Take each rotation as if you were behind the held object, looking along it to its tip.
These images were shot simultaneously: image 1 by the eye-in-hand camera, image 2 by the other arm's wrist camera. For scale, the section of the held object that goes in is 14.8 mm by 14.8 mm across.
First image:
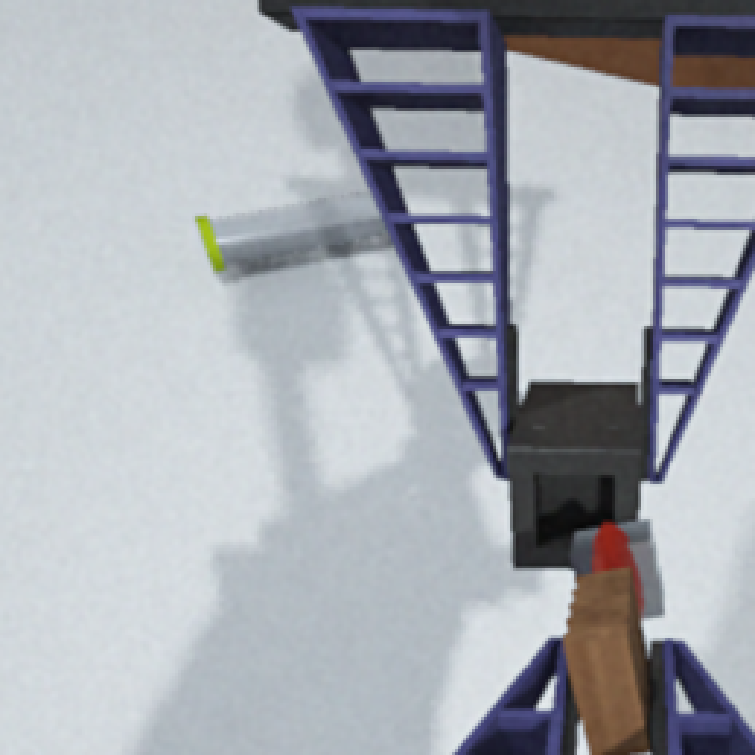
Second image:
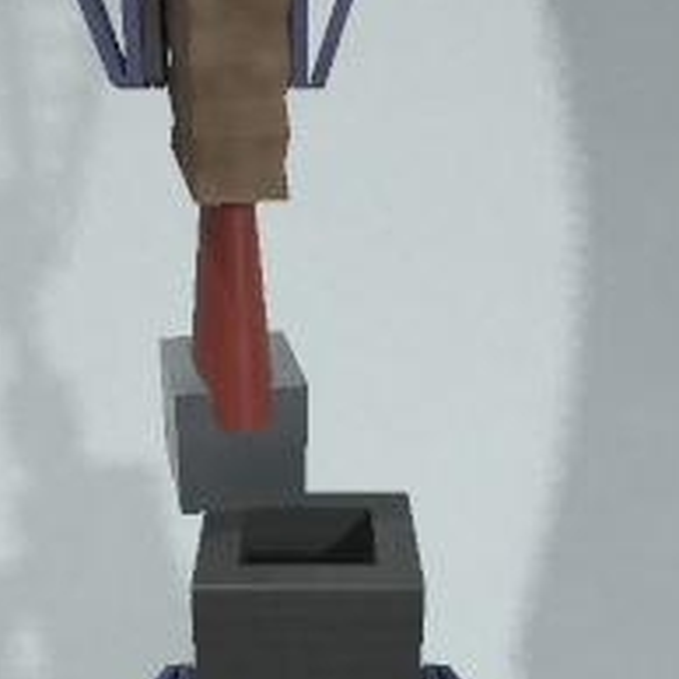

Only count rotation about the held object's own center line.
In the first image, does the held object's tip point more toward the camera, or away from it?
away
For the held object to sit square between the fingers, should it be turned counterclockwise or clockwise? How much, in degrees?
clockwise, 12°
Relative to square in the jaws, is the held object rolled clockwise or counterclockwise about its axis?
counterclockwise
